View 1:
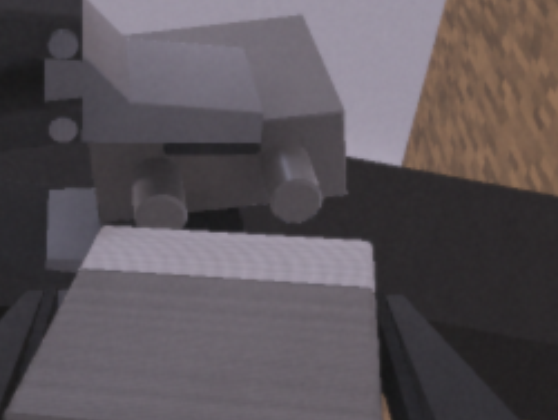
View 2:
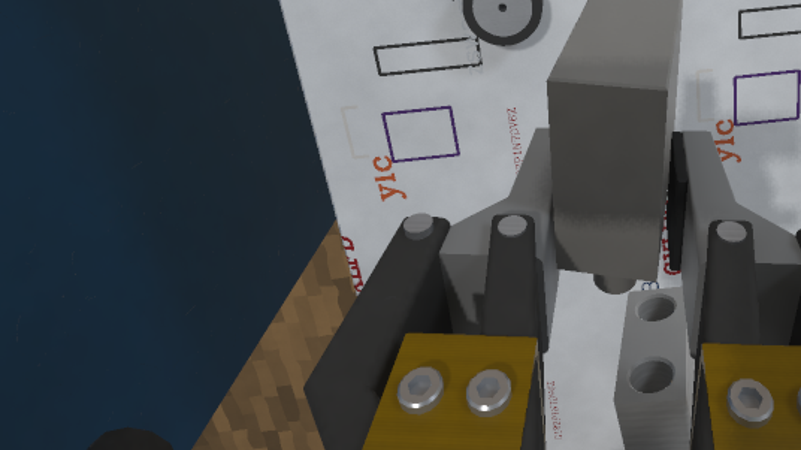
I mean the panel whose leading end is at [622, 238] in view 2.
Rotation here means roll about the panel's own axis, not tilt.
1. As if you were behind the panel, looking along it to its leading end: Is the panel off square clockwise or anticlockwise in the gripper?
Clockwise
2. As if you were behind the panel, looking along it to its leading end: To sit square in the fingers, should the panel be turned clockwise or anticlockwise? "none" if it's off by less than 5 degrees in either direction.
Anticlockwise
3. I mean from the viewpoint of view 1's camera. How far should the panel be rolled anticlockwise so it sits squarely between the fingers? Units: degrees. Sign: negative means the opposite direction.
-7
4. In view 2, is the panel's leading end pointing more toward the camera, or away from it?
Away
